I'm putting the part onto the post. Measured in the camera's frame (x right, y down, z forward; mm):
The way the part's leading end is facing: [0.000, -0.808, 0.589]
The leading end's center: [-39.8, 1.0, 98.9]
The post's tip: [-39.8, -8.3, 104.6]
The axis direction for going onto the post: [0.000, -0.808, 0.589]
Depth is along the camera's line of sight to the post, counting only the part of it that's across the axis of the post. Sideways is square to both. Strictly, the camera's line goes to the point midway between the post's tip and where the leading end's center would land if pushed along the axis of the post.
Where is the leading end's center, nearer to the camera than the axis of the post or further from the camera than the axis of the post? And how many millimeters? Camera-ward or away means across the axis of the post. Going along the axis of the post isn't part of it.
further, 1 mm
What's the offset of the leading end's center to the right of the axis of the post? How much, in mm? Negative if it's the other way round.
0
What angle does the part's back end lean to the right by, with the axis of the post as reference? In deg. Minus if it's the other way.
0
